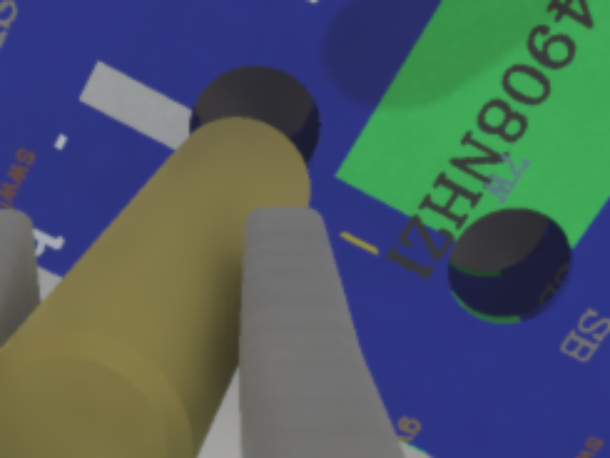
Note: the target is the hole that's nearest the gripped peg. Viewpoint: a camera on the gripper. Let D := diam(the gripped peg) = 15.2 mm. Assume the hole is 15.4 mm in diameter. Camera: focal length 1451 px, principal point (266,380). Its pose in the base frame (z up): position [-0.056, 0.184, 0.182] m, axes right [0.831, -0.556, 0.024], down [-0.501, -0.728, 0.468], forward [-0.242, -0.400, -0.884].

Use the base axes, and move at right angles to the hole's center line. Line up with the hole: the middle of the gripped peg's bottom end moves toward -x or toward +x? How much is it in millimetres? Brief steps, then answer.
Move to the right ≈ 1.8 mm, along [0.85, -0.53, 0.00]
Move further from the camera ≈ -0.9 mm, along [-0.53, -0.85, 0.00]
x: 1.8 × 0.85 + -0.9 × -0.53 = 2.0 mm
Answer: +x, 2.0 mm
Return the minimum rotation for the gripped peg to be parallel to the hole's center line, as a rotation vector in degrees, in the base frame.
[10, 5, 0]
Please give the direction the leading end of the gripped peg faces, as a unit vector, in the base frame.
[0.09, -0.17, -0.98]
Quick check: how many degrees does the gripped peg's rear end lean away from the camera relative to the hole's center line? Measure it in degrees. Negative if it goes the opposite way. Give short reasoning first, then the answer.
Leading end at (240,185)
50 mm back along its center line: (133,353)
If it were straight, that would be at (246,413)
The difference has a component of 59.0 px nearer to the camera
At about 11.65 px/mm, that's 59.0 / 11.65 = 5.1 mm
Its rear end leans asin(5.1 / 50) = 6° that way, so its leading end points further from the camera
Answer: -6
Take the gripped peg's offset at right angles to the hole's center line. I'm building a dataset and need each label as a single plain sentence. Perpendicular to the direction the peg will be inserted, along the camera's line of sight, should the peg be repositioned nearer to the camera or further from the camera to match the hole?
It should be repositioned nearer to the camera.
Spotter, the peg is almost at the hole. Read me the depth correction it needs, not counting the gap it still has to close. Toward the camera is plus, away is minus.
+0.9 mm
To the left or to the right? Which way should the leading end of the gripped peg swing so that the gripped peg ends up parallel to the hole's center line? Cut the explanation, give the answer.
Left
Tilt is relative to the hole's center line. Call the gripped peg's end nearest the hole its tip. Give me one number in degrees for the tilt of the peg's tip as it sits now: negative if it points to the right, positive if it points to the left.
-10°
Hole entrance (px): (255,130)
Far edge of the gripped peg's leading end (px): (242,242)
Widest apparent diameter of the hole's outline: 133 px
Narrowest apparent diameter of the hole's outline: 127 px
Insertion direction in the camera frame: [-0.02, -0.47, 0.88]
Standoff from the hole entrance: 15.7 mm
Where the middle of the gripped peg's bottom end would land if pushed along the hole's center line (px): (239,138)
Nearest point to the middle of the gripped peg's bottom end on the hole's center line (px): (257,177)
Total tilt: 11°
